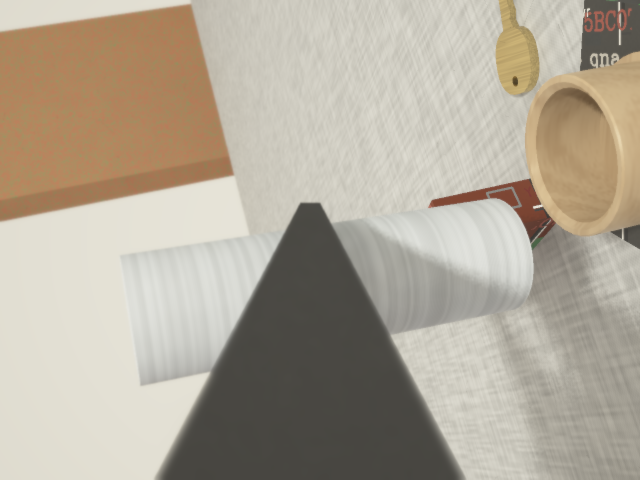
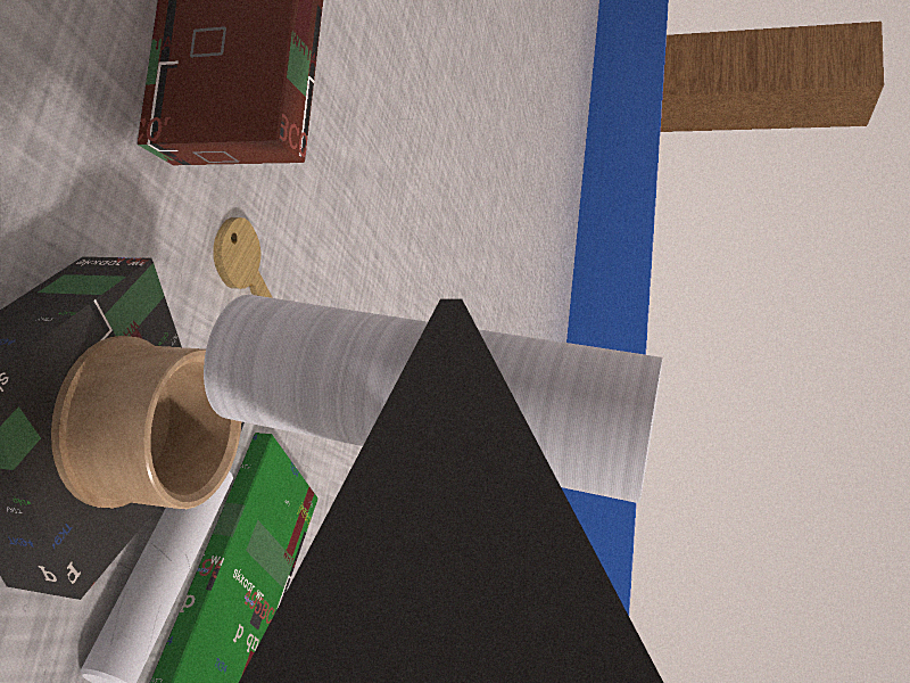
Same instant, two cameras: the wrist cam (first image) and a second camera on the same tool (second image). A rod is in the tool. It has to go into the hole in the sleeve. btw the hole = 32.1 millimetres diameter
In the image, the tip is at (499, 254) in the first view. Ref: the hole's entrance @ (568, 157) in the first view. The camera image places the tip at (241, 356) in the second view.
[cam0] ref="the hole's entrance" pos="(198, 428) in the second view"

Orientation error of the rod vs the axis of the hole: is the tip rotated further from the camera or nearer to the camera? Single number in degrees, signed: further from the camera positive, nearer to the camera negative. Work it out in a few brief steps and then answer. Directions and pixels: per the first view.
Tip at (499, 254)
50 mm back along its center line: (304, 289)
If it were straight, that would be at (302, 301)
The difference has a component of 3.3 px nearer to the camera
At about 0.79 px/mm, that's 3.3 / 0.79 = 4.2 mm
Its tail end leans asin(4.2 / 50) = 5° that way, so its tip points further from the camera
=> +5
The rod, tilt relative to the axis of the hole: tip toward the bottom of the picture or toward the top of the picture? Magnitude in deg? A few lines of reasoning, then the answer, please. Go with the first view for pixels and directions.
Tip at (499, 254)
50 mm back along its center line: (304, 289)
If it were straight, that would be at (302, 301)
The difference has a component of 12.6 px toward the top of the picture
At about 4.42 px/mm, that's 12.6 / 4.42 = 2.9 mm
Its tail end leans asin(2.9 / 50) = 3° that way, so its tip points toward the bottom of the picture
=> 3° down
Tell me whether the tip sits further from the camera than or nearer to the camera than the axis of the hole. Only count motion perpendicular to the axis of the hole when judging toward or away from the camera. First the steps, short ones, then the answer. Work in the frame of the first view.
The first view: tip at (499, 254), hole at (568, 157)
The second view: tip at (241, 356), hole at (198, 428)
Let g be the gap along the axis, d the offset away from the first view's camera, and s the offset downward in the first view
s ≈ 19.0 mm
In the first view it looks 19.7 mm out along the axis: 0.84 g + 0.54 d - 0.04 s = 19.7
In the second view it looks -16.4 mm across the axis (down is positive): -0.93 d - 0.37 s = -16.4
Solving: g = 17.9 mm, d = 10.1 mm
=> further
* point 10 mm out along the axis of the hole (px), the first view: (530, 165)
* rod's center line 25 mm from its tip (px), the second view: (344, 375)
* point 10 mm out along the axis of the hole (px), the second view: (235, 431)
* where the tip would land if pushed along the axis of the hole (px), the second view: (172, 352)
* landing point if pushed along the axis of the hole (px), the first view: (563, 239)
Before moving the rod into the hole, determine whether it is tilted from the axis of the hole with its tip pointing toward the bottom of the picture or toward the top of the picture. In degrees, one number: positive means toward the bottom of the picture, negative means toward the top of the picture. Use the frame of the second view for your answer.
-6
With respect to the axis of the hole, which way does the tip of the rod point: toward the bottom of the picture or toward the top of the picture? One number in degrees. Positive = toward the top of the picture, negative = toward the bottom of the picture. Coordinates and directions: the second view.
+6
